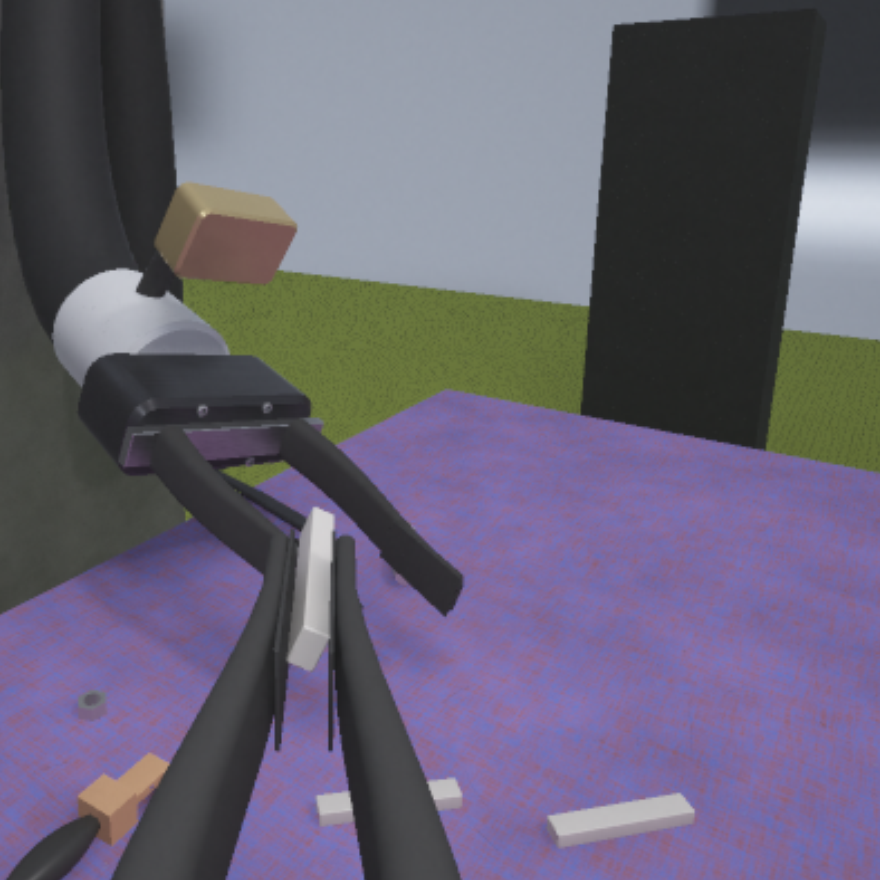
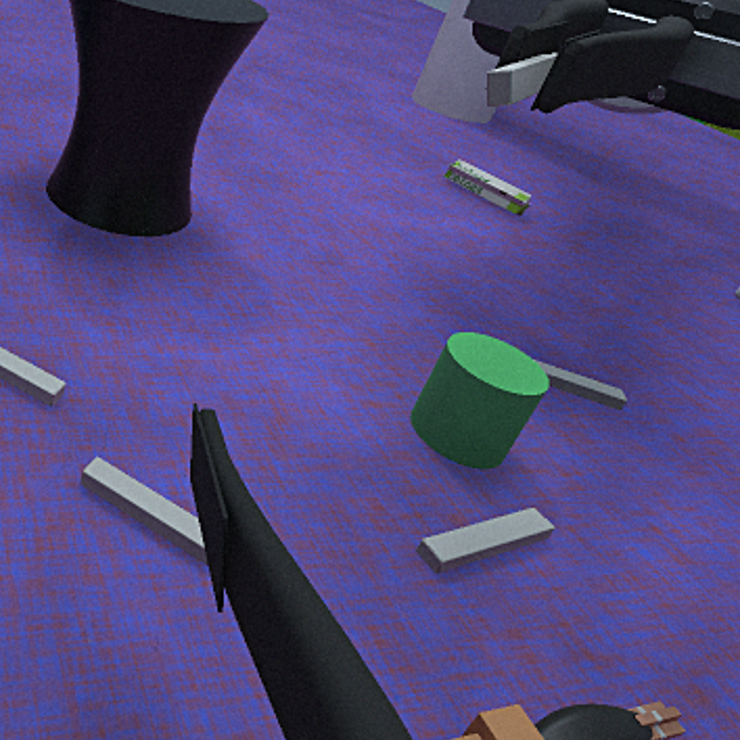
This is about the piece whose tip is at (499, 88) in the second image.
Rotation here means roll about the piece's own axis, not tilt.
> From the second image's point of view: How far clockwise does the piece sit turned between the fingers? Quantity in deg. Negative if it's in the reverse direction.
-24
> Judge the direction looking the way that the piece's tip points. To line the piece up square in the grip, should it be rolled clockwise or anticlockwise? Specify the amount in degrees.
Anticlockwise, 24°
